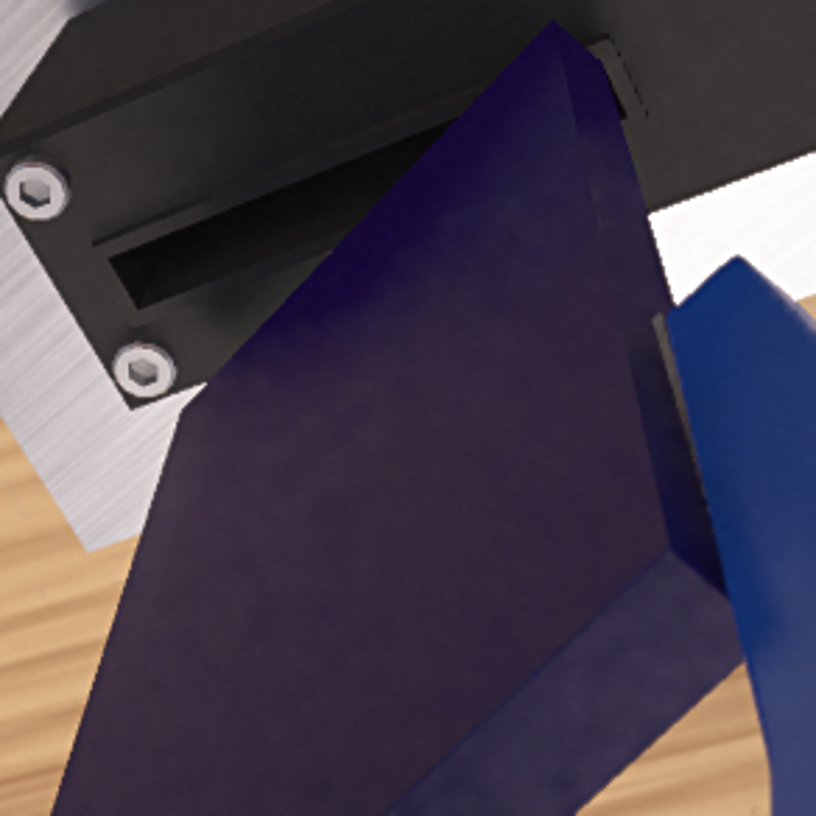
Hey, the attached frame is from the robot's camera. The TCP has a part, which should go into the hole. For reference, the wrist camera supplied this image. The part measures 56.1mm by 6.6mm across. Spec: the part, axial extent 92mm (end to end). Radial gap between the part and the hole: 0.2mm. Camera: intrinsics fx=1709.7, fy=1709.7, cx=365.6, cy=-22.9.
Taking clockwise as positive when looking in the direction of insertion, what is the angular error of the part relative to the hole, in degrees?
-23°

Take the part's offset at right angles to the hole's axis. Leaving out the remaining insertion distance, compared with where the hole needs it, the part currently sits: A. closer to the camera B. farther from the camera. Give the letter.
B

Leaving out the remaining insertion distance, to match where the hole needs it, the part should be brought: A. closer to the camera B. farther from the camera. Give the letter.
A

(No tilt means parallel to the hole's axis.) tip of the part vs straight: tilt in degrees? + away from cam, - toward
+7°

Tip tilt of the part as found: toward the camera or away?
As found, the tip is tilted 7° away from the camera.

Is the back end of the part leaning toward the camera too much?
Yes

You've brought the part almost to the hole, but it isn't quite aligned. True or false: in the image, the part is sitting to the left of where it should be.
False
